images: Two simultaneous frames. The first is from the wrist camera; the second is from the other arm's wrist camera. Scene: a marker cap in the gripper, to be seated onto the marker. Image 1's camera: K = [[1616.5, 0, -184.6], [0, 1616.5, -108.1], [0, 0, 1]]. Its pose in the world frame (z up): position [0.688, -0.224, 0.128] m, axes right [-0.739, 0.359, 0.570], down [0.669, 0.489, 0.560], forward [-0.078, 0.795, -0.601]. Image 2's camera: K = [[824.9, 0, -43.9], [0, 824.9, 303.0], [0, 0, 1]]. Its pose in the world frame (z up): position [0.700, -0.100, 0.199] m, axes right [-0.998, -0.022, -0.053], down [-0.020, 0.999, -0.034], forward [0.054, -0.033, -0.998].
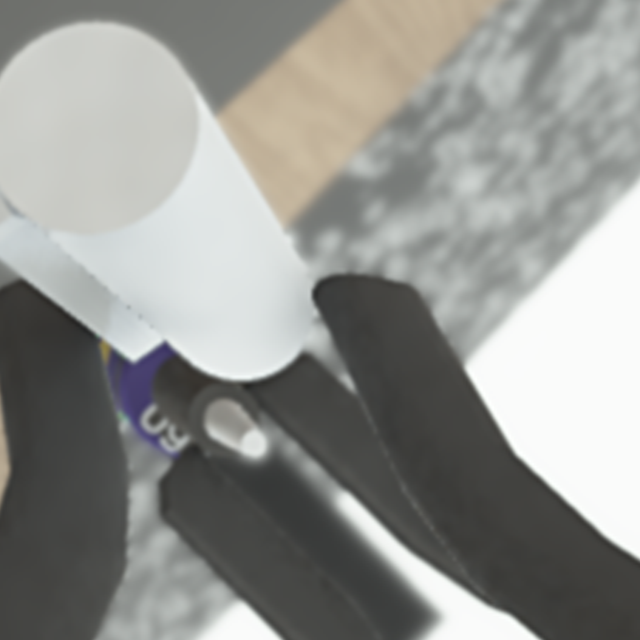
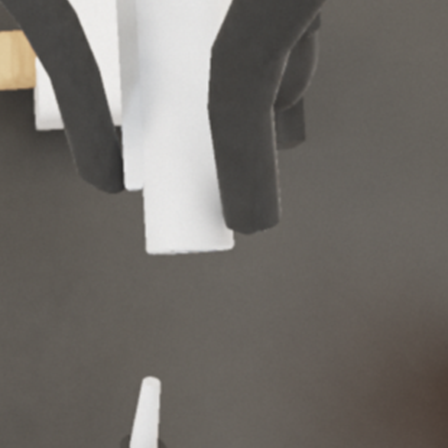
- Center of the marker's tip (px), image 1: x=255, y=444
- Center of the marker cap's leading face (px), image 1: x=237, y=302
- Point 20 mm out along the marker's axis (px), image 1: x=332, y=506
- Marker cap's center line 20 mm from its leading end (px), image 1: x=180, y=233
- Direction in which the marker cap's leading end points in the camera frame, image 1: [0.39, 0.41, 0.83]
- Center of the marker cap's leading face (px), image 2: x=189, y=251
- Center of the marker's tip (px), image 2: x=151, y=381
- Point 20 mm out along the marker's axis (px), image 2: x=170, y=230
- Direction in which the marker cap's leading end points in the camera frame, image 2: [0.06, 1.00, 0.01]
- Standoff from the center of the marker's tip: 12.4 mm
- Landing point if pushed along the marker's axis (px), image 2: x=178, y=335
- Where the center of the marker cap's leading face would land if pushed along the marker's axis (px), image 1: x=199, y=284

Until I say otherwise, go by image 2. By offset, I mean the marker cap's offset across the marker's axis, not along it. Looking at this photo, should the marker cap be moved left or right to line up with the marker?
It should be moved left.

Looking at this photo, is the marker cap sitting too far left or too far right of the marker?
It's sitting too far right.

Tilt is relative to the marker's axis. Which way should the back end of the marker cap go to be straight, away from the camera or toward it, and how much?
Toward the camera, 26 degrees.

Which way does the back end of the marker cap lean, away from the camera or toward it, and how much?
Away from the camera, 26 degrees.

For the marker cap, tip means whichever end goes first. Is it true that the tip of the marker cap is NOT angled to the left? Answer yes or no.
yes

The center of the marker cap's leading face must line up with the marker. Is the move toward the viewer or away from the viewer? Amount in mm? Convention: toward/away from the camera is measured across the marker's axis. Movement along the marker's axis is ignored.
12.2 mm toward

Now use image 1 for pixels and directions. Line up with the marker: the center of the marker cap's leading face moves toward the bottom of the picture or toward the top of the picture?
Down

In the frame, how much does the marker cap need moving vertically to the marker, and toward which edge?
11.9 mm, toward the bottom edge
